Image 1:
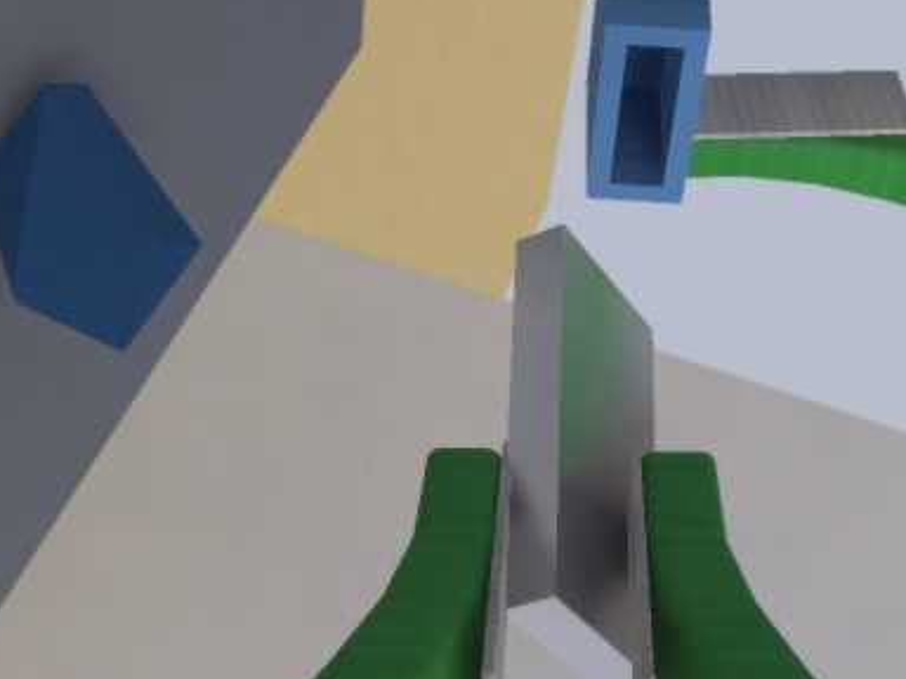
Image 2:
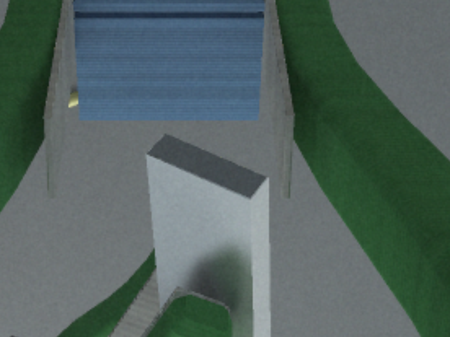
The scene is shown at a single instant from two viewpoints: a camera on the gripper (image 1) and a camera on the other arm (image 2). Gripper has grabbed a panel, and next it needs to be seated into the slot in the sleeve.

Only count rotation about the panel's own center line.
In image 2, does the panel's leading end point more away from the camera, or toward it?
Toward
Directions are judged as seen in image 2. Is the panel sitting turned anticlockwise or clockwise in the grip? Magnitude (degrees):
30° clockwise
